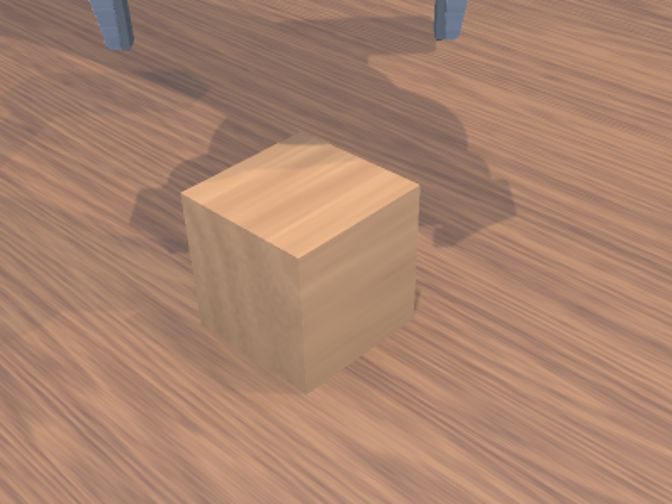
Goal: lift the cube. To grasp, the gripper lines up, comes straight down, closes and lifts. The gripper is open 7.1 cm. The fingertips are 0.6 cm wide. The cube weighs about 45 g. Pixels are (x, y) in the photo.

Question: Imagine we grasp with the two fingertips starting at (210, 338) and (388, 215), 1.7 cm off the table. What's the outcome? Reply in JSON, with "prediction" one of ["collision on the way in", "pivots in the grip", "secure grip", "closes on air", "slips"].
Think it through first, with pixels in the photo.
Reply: Way in: clear.
The fingers overlap it by 2.5 cm from their tips.
Width at the pads: 4.1 cm
Once gripped, the pads press on it head-on.
Weight: about 45 g
Center of mass: (303, 259), 0.1 cm horizontally from the middle of where it's gripped
The pads can hold that.
Answer: {"prediction": "secure grip"}
